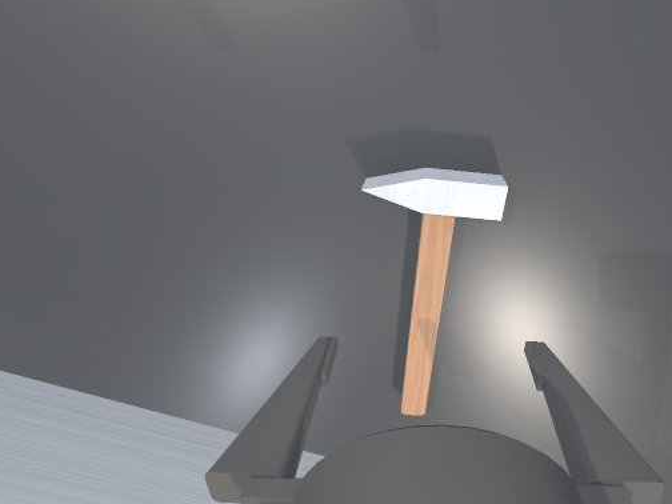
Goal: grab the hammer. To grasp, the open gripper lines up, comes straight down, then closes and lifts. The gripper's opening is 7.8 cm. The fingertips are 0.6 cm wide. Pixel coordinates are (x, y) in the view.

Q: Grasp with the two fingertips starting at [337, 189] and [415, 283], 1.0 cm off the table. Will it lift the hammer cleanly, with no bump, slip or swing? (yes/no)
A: no
